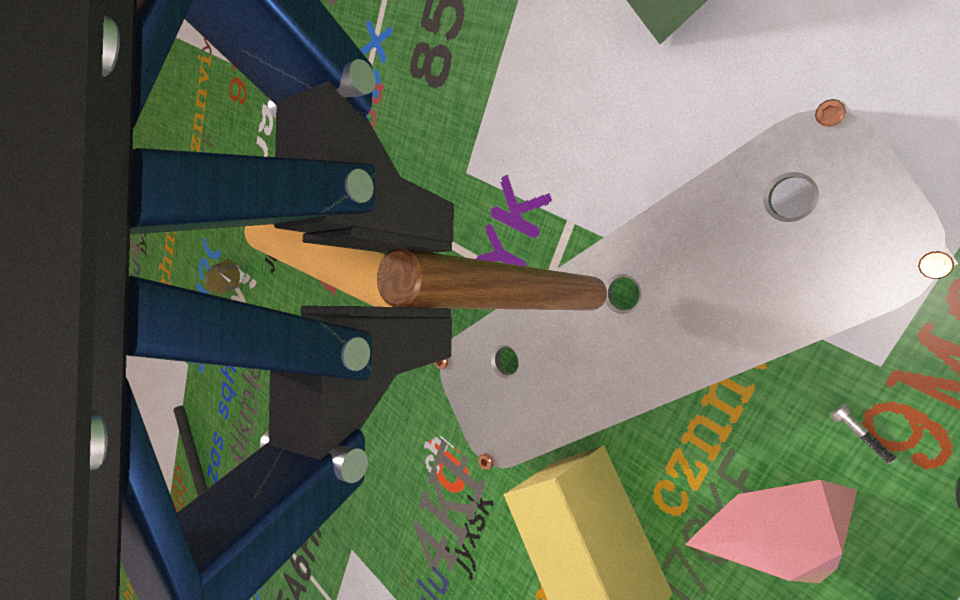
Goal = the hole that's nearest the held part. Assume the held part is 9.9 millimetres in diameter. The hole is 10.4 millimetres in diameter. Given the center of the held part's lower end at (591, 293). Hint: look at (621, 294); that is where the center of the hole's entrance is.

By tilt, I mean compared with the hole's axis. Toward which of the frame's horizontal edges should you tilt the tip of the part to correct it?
Toward the top edge
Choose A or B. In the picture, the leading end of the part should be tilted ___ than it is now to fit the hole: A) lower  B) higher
B
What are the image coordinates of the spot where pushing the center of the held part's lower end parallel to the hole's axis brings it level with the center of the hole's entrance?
(612, 289)
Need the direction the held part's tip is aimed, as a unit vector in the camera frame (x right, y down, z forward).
[0.55, 0.02, 0.83]
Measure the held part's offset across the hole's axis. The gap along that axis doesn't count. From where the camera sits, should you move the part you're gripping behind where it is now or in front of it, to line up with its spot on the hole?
In front
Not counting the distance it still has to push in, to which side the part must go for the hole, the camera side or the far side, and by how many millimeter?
To the camera side, 3 mm.
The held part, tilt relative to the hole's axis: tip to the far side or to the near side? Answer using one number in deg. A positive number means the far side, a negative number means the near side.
6
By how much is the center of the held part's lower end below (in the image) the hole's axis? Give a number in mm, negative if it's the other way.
-2
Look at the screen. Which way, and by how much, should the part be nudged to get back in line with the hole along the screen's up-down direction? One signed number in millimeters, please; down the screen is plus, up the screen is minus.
+2 mm
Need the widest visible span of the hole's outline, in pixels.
34 px
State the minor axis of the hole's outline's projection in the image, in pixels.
31 px
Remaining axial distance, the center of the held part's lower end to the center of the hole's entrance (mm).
14 mm
